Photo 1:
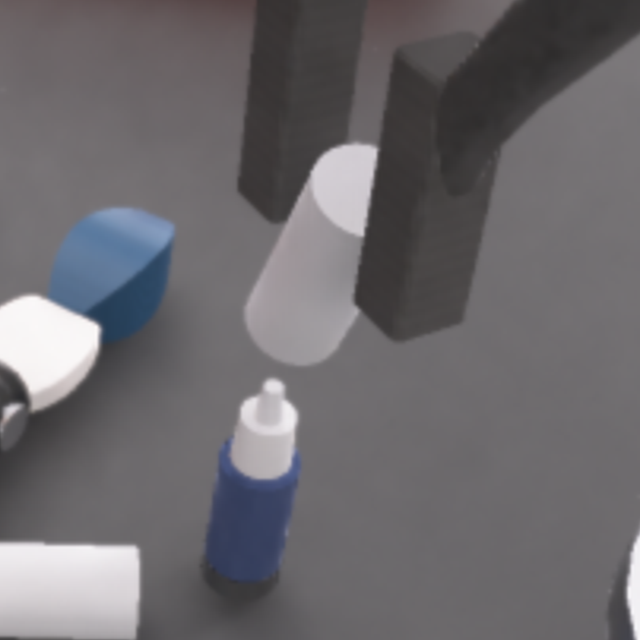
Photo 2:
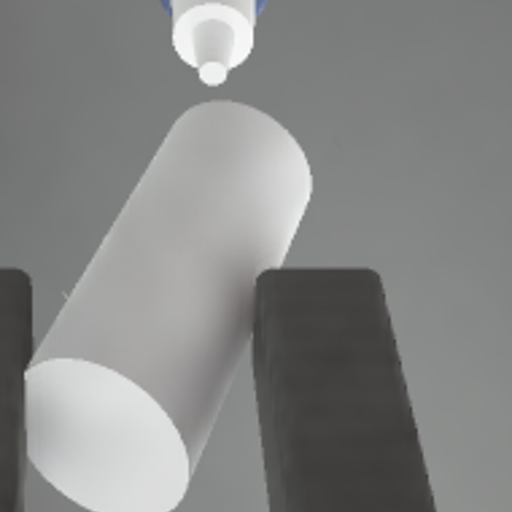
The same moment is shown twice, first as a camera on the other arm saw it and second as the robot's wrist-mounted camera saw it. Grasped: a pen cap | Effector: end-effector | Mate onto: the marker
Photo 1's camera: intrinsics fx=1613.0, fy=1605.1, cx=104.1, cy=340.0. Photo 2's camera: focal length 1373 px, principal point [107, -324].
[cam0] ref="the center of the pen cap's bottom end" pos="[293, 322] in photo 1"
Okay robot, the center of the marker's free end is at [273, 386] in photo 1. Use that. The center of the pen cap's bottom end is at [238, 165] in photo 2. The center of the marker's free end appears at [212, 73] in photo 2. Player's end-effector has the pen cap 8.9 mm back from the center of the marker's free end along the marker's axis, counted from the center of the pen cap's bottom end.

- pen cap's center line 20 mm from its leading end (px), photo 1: [336, 245]
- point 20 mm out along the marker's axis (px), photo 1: [293, 277]
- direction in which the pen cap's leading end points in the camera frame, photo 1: [-0.17, 0.49, 0.86]
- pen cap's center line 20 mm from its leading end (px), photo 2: [160, 318]
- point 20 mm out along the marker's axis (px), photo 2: [212, 223]
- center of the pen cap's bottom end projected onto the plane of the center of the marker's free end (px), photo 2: [237, 102]
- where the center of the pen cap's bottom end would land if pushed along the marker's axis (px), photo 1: [284, 368]
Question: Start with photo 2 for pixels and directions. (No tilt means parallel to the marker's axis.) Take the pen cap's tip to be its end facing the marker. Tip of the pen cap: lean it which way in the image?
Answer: Left
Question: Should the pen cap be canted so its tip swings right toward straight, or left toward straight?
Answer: Left
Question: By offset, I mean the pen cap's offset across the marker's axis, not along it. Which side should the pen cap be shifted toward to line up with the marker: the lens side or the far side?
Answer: the lens side
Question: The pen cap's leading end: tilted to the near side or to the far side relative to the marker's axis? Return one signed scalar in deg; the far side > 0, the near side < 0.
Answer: +3
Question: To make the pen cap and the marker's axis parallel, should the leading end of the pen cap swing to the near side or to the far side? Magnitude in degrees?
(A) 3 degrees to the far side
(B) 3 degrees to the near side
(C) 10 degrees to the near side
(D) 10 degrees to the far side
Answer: B
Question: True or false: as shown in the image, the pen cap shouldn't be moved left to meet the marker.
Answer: False
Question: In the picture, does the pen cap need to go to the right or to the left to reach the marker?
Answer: It needs to go to the left.
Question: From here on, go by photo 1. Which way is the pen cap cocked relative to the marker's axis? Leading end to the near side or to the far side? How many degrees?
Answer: far side, 16 degrees
